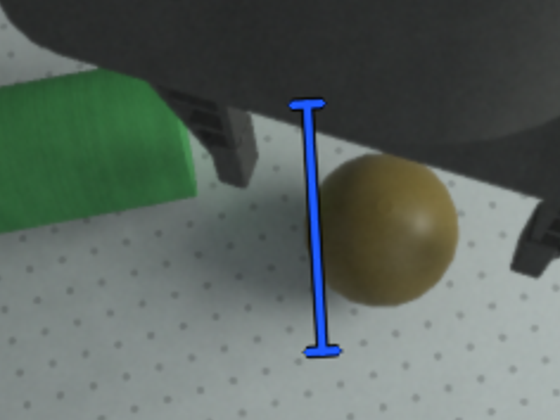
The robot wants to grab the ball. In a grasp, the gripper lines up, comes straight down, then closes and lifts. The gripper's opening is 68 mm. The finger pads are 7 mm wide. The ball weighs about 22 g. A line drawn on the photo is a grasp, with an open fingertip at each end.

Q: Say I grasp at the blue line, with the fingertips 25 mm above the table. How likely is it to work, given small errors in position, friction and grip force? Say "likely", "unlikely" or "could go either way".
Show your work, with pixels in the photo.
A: Open fingertips: (307, 104) and (322, 351)
Way in: clear.
The fingers overlap it by 10 mm from their tips.
They meet a corner or a slope.
That's too steep for friction to hold.
Answer: unlikely
